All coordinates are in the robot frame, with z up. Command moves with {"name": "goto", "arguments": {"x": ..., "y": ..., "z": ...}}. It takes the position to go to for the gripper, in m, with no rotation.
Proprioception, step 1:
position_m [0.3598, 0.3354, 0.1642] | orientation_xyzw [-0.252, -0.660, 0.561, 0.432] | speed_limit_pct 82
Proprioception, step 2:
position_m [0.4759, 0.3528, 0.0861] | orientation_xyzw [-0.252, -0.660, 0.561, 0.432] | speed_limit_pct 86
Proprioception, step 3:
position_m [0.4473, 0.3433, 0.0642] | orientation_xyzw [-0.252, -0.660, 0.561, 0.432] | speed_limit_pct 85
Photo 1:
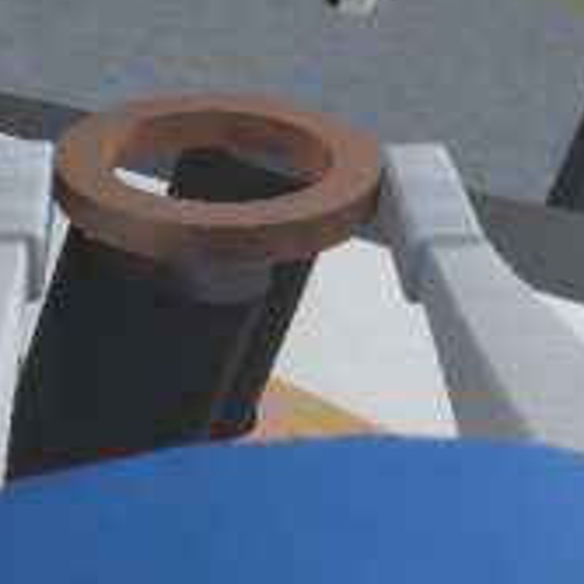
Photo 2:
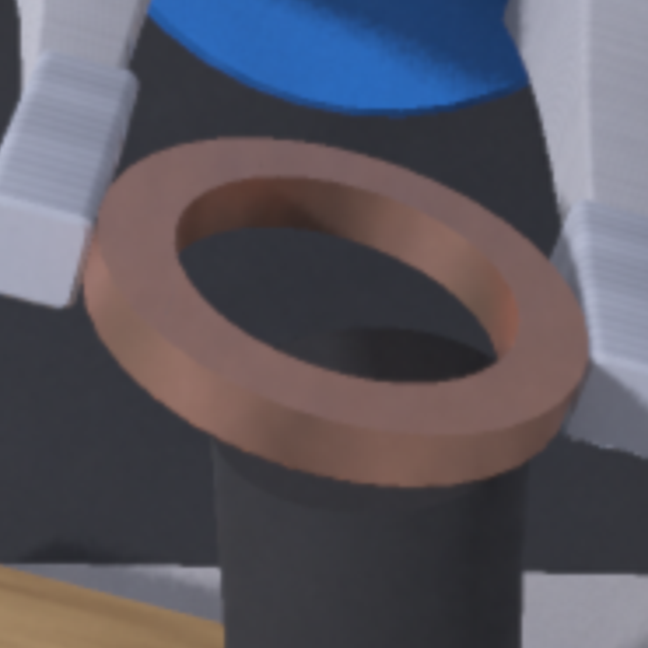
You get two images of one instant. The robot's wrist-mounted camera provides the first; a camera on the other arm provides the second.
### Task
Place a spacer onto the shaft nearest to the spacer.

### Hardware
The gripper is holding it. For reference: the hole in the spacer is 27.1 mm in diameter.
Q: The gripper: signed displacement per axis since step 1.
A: [0.0875, 0.0079, -0.1000]
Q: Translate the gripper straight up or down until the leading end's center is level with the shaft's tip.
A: {"name": "goto", "arguments": {"x": 0.4473, "y": 0.3433, "z": 0.0559}}
